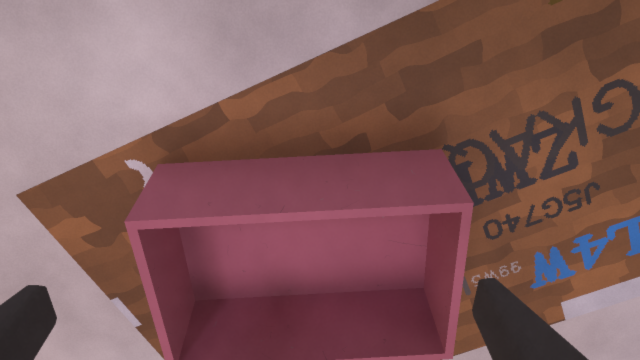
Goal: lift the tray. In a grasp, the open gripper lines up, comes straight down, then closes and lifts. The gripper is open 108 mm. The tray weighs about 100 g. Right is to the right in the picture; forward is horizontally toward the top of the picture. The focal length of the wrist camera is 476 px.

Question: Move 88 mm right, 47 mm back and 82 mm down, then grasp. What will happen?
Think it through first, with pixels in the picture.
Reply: Open fingertips: (358, 247) and (591, 244)
Their height above the table: 27 mm
Way in: clear.
The fingers overlap it by 21 mm from their tips.
Width at the pads: 3 mm
Once gripped, the pads press on it head-on.
Weight: about 100 g
Center of mass: (305, 253), 65 mm horizontally from the middle of where it's gripped
The pads can hold that.
Answer: It's held firmly, and lifts cleanly.

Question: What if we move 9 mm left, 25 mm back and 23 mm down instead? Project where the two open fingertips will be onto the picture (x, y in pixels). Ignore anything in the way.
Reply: (77, 310) and (414, 304)

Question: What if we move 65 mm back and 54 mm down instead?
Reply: (153, 328) and (410, 323)
